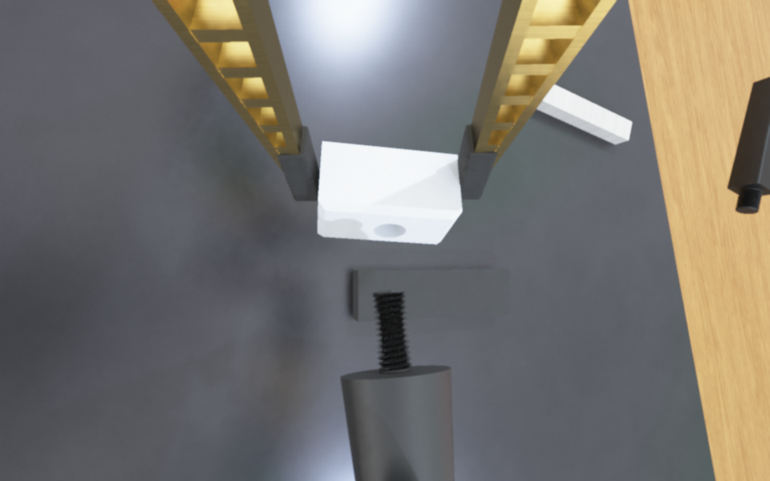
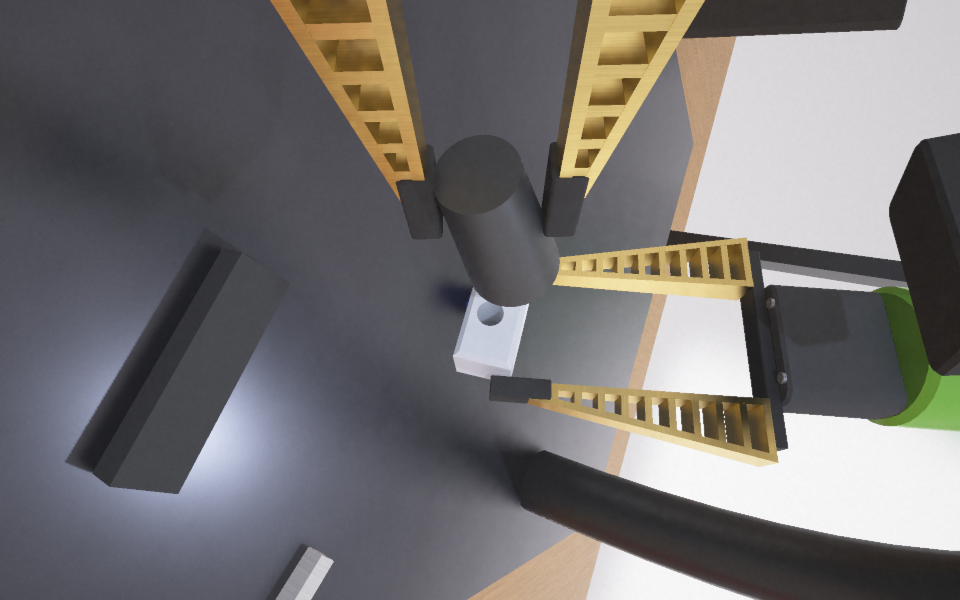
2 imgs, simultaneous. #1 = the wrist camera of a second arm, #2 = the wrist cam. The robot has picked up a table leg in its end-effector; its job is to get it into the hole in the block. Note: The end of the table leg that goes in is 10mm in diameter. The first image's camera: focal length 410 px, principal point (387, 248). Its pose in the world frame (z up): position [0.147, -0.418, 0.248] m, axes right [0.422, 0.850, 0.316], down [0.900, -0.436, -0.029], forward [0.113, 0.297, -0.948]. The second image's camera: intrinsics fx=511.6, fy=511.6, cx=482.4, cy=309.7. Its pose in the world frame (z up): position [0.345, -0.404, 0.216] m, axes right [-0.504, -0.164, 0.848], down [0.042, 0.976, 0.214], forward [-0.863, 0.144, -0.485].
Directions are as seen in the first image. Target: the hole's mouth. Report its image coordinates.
(389, 231)
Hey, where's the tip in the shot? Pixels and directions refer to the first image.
(388, 291)
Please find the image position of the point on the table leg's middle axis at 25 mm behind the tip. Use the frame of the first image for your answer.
(396, 380)
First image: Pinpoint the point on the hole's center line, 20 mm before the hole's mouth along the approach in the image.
(389, 286)
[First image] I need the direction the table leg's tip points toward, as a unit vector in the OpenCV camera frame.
[-0.09, -0.98, 0.20]
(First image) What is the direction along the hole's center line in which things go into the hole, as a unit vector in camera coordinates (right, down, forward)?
[0.00, -0.92, 0.38]
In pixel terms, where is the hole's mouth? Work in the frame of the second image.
(490, 313)
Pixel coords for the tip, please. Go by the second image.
(523, 287)
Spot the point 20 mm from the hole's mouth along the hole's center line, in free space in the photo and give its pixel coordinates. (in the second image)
(489, 293)
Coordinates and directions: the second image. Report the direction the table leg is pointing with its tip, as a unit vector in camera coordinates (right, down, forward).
[0.22, 0.32, 0.92]
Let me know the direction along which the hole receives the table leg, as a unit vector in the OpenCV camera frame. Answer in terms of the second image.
[0.03, 0.40, 0.92]
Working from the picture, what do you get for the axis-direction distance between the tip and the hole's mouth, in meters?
0.0255
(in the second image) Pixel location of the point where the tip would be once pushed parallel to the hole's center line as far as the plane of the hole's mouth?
(520, 314)
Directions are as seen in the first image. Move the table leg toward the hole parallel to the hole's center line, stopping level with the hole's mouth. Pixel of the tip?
(388, 214)
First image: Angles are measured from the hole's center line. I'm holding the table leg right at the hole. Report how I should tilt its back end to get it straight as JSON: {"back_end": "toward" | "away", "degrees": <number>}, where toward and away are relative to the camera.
{"back_end": "toward", "degrees": 11}
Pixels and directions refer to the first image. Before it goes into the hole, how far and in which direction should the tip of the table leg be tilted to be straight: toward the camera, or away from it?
11° away from the camera
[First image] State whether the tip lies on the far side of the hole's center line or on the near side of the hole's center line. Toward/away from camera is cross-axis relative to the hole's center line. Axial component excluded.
near side
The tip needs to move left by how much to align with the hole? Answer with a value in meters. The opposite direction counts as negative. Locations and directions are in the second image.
+0.0126
